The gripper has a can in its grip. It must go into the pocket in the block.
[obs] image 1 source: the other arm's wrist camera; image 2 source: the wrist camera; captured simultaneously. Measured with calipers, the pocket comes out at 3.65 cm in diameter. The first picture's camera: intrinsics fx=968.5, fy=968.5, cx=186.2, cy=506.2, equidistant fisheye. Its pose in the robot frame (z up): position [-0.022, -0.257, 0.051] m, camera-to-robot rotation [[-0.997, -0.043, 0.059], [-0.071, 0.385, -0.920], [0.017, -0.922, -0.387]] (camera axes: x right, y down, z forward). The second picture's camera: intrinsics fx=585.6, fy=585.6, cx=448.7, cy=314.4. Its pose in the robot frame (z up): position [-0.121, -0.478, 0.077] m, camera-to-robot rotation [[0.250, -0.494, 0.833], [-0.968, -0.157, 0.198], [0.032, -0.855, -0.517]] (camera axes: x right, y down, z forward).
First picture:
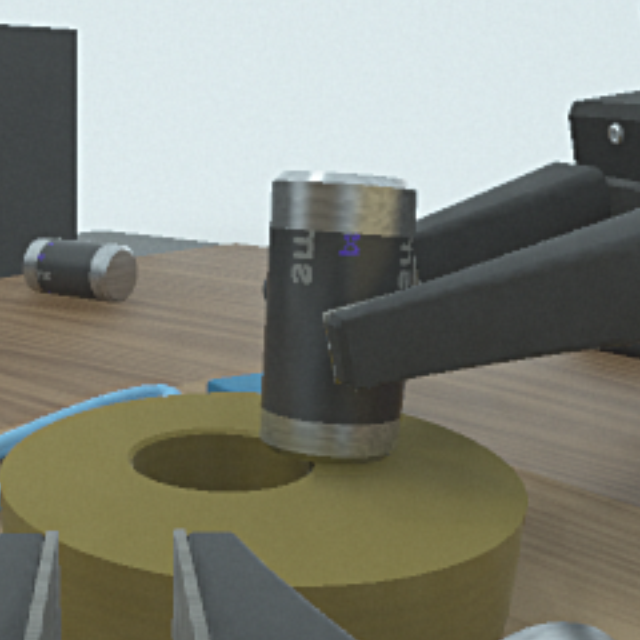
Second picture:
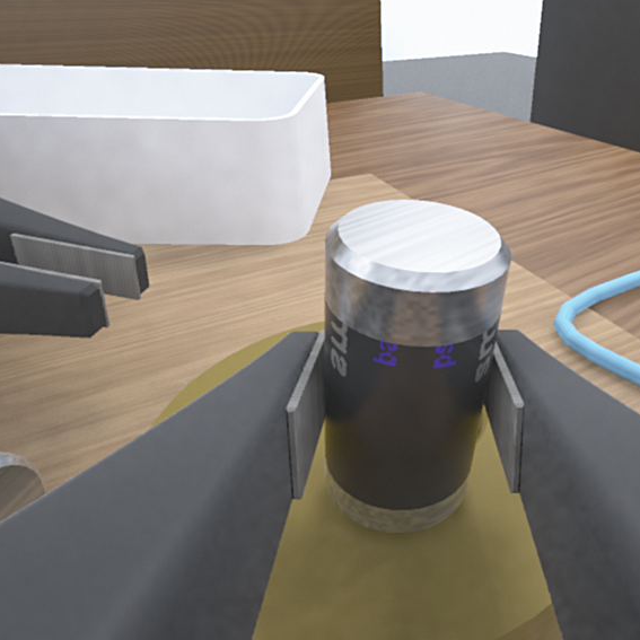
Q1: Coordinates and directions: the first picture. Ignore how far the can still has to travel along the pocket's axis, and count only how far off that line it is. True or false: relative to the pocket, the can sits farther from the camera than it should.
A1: True
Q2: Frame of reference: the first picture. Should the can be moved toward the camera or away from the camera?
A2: toward the camera
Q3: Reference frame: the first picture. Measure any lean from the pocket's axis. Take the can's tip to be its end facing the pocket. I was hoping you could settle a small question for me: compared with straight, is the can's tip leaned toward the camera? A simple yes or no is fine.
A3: Yes
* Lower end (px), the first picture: [327, 448]
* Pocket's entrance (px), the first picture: [221, 457]
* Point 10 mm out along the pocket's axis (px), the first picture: [222, 410]
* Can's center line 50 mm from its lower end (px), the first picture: [343, 207]
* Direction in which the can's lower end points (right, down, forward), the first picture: [-0.04, 0.95, 0.31]
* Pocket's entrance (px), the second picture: [408, 411]
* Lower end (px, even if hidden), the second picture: [397, 478]
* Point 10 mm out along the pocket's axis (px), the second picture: [408, 378]
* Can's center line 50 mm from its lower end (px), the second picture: [417, 268]
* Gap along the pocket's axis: 0.13 cm
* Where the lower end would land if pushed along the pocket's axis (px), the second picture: [397, 482]
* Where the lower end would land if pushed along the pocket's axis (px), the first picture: [327, 454]
